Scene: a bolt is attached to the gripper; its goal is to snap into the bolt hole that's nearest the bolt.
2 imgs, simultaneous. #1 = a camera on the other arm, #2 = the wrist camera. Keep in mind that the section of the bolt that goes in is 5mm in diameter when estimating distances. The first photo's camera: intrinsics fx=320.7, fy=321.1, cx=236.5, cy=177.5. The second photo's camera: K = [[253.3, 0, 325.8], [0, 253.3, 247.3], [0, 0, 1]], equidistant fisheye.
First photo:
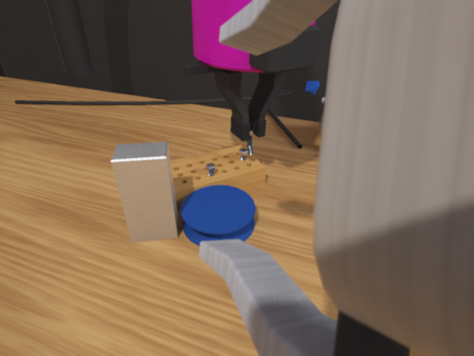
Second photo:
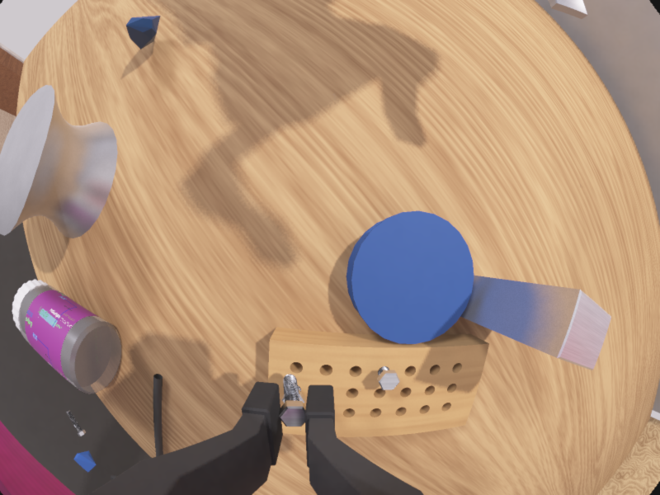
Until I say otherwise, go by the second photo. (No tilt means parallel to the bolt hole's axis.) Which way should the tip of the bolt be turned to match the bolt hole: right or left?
Right
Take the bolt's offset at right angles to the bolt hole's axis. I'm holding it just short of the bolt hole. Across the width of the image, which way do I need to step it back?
To the right.
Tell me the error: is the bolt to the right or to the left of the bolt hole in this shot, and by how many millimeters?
To the left, 2 millimeters
